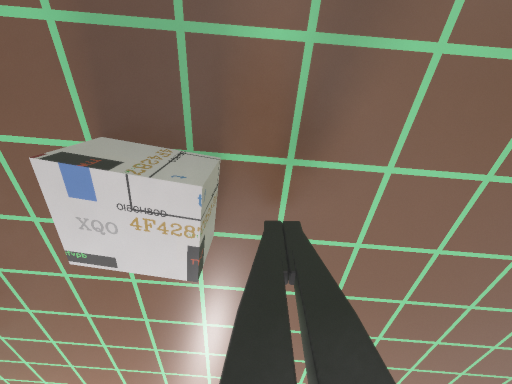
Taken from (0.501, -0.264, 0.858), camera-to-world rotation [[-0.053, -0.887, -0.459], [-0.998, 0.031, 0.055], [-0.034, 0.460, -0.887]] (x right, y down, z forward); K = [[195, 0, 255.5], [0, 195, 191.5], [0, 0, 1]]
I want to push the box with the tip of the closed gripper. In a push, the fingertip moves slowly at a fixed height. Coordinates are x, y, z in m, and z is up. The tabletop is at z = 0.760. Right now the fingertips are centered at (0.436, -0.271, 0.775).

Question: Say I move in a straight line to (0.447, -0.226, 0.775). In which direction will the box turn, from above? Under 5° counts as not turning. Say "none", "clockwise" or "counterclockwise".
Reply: none

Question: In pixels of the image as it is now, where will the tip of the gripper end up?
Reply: (194, 212)

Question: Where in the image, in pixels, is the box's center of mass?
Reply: (148, 208)

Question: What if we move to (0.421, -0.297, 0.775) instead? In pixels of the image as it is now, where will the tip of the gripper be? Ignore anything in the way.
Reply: (328, 247)

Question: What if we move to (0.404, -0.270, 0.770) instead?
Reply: (278, 263)

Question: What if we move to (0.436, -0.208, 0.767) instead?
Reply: (171, 220)

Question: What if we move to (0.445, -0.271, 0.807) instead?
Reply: (289, 262)
